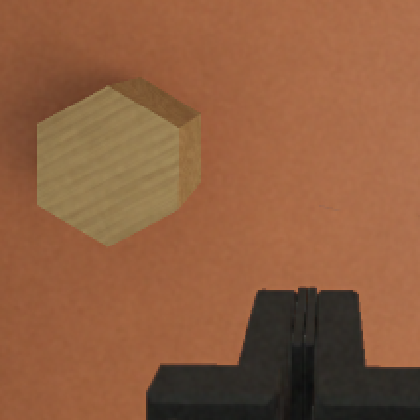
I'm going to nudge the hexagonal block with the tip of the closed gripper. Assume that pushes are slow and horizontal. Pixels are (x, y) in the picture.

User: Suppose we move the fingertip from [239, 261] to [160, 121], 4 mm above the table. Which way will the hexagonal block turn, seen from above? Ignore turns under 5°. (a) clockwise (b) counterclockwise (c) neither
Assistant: b
